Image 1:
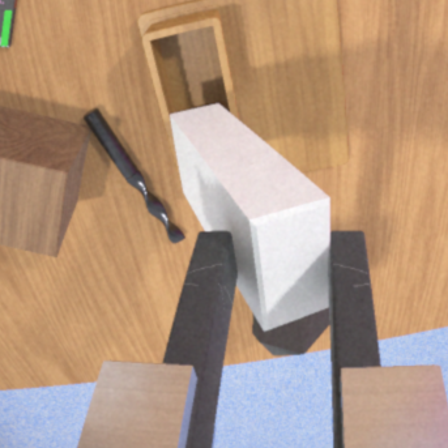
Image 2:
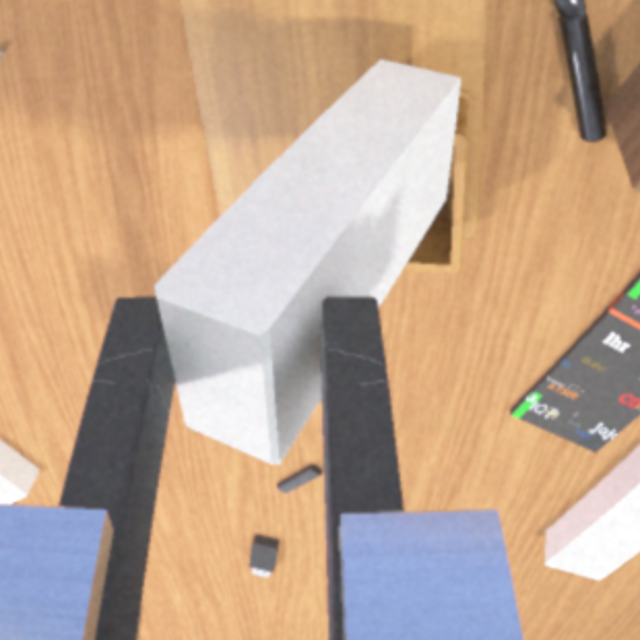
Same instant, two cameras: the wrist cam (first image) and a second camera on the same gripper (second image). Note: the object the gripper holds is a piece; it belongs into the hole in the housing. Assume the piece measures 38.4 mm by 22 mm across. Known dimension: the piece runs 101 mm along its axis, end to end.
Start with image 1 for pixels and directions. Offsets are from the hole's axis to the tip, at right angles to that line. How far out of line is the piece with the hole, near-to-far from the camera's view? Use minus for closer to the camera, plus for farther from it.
+30.0 mm
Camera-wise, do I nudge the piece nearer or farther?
nearer
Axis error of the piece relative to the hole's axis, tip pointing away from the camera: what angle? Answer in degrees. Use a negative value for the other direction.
6
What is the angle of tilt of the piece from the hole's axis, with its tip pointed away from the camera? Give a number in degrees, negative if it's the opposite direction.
6
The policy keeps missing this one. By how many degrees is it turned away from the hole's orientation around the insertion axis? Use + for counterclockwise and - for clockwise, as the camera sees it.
-6°
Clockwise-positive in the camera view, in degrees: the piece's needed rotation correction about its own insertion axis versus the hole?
-6°
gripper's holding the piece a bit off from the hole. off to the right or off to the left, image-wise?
to the right
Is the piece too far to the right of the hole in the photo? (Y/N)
Y
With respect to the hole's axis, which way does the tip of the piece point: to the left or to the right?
left
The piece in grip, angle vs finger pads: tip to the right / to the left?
left
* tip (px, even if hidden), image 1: [199, 148]
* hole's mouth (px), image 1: [191, 79]
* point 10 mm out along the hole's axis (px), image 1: [190, 86]
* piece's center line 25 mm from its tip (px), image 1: [214, 167]
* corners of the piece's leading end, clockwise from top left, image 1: [172, 115], [215, 105], [224, 177], [184, 188]
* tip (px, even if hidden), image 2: [416, 129]
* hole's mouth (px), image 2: [408, 206]
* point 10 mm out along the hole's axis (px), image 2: [405, 224]
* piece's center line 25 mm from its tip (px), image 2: [382, 173]
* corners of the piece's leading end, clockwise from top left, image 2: [386, 62], [457, 79], [443, 192], [380, 174]
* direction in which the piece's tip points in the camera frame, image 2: [0.46, -0.66, 0.59]
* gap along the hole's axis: 7.4 mm
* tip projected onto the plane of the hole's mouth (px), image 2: [418, 117]
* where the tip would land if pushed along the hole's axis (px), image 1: [199, 141]
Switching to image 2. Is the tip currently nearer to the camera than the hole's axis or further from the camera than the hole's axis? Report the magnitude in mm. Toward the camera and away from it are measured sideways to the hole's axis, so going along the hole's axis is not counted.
30.4 mm nearer
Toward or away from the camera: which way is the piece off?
Toward the camera
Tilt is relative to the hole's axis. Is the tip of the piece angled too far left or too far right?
Too far right
